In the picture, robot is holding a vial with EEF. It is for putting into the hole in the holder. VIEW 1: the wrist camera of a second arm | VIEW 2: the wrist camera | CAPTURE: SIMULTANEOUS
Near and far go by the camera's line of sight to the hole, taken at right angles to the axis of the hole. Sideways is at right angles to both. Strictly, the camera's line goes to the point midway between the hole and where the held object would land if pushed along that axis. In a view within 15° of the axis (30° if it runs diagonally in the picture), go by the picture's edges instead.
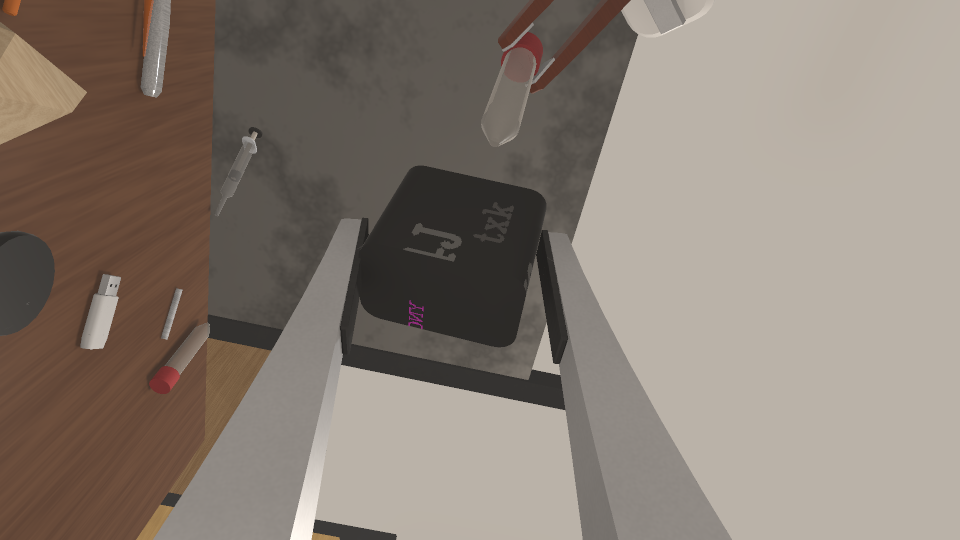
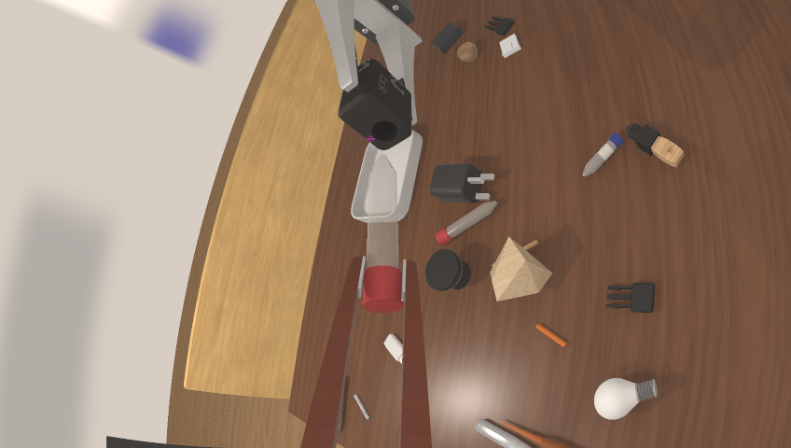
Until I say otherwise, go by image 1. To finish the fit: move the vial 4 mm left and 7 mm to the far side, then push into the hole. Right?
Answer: No. Swing the vial's tail end 2.6 degrees right, pivoting on its tip. Then make that move, and push it straight in.
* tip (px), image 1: [494, 142]
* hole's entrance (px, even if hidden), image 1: [453, 200]
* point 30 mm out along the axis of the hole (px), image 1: [476, 150]
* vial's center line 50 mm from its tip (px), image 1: [515, 77]
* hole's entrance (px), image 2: [384, 131]
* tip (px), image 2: [382, 156]
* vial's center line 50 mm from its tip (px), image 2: [382, 244]
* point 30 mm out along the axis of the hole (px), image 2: [382, 170]
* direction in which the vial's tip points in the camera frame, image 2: [-0.02, -0.84, 0.54]
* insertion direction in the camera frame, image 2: [0.02, -0.83, 0.56]
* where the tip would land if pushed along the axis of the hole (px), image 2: [385, 120]
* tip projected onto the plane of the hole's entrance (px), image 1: [474, 189]
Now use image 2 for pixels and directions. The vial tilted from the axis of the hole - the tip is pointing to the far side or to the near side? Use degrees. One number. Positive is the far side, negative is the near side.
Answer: -1.1
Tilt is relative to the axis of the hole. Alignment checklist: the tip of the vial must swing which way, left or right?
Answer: right
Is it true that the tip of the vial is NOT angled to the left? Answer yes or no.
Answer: no
